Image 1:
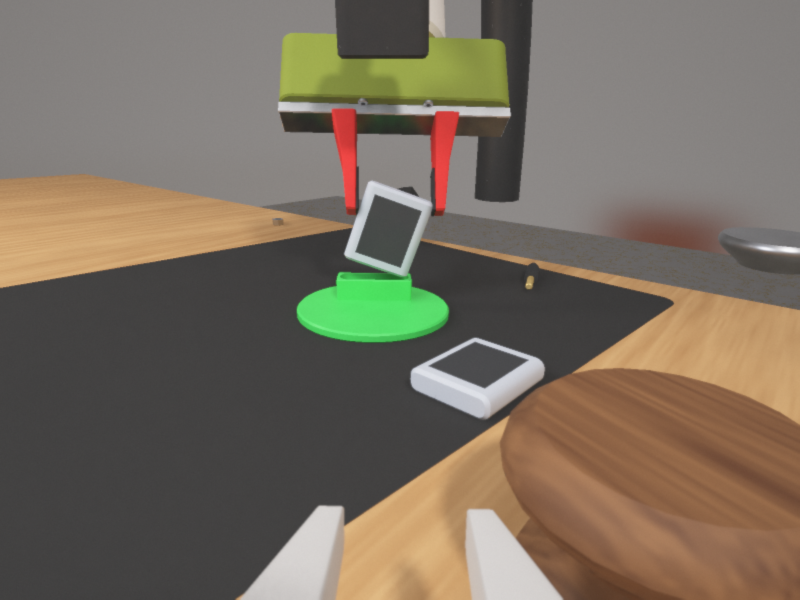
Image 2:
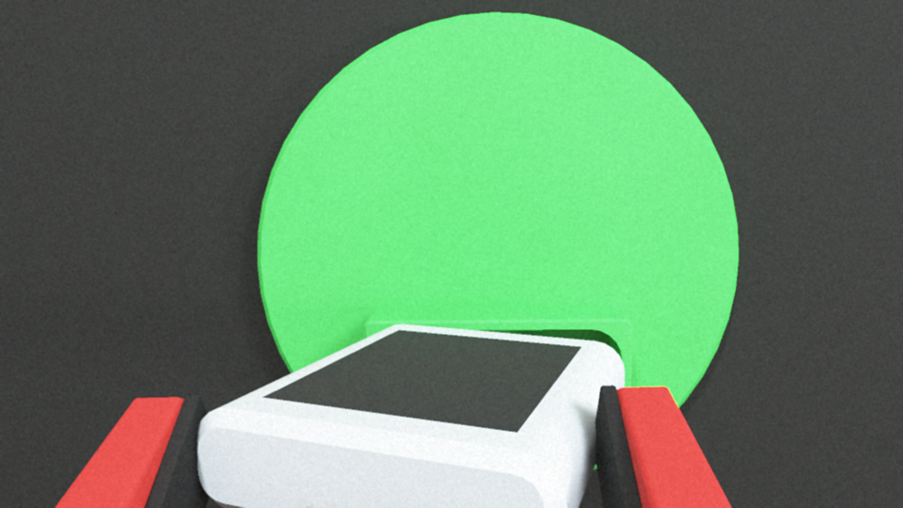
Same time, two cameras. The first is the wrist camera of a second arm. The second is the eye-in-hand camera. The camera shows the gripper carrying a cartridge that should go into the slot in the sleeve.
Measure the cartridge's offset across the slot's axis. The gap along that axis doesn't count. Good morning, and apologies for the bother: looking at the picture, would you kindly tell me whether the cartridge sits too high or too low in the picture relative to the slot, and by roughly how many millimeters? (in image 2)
Too high, by 2.2 mm

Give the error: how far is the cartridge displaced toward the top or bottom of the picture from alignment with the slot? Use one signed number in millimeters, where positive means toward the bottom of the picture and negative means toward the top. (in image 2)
-2.2 mm

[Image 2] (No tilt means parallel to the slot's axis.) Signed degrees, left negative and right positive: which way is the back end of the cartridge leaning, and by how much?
-19°

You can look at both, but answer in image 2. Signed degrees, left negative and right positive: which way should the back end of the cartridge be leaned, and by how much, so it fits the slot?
+19°

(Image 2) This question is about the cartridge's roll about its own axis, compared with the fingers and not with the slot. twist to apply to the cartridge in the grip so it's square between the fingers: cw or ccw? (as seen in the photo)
ccw

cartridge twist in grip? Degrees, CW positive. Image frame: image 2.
+2°
